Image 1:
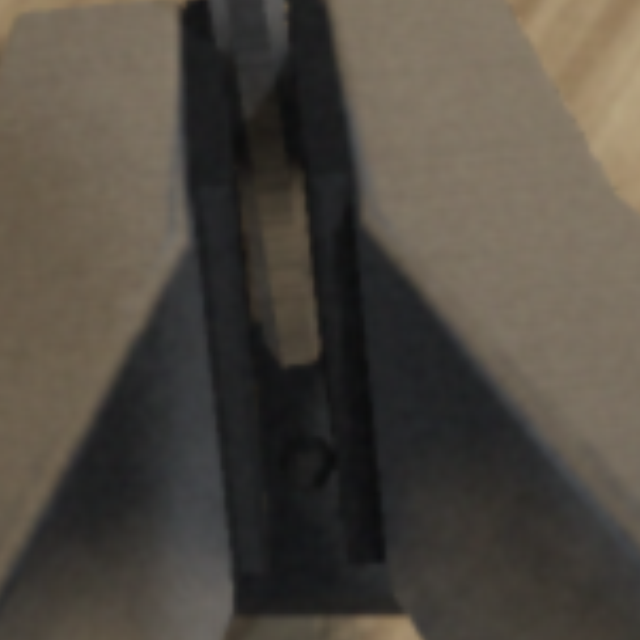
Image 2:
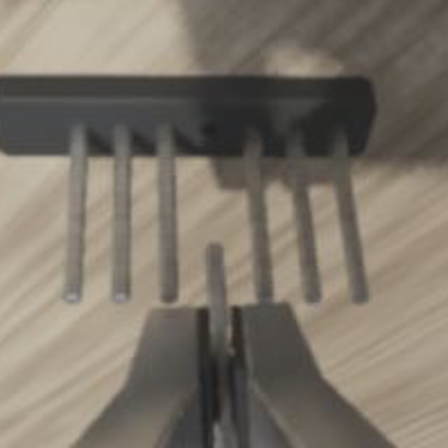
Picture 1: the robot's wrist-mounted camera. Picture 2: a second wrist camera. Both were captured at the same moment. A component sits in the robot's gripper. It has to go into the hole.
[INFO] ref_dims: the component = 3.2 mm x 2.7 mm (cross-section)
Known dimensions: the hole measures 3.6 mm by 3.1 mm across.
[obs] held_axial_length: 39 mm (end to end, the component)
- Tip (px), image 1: x=296, y=341
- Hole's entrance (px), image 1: x=307, y=462
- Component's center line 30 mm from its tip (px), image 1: x=252, y=42
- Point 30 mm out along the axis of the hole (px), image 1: x=290, y=311
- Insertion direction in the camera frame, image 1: [0.06, 0.44, 0.89]
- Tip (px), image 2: x=213, y=245
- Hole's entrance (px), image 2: x=208, y=129
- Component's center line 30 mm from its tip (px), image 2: x=226, y=428
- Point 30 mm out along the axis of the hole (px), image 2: x=215, y=272
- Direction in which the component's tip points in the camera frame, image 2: [-0.05, -0.88, 0.47]
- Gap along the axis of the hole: 24.8 mm
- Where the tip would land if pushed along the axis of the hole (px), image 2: x=207, y=129
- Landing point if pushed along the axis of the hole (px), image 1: x=309, y=462

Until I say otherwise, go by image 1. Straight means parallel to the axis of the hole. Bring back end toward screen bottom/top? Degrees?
Toward screen bottom, 9°

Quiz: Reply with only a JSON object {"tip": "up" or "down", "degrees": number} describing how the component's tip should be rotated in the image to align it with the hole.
{"tip": "up", "degrees": 9}

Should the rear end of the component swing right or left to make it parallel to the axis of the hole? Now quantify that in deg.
Right, 2°
